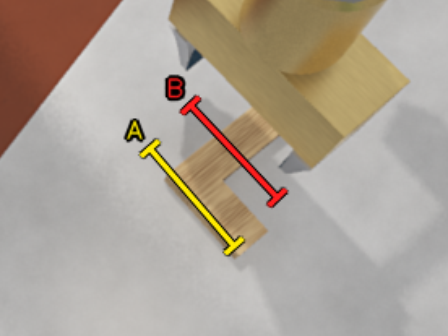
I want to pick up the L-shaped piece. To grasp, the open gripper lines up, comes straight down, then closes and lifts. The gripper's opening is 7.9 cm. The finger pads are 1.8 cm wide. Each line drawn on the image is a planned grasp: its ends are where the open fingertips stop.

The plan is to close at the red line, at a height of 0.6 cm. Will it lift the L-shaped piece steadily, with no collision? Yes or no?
Yes
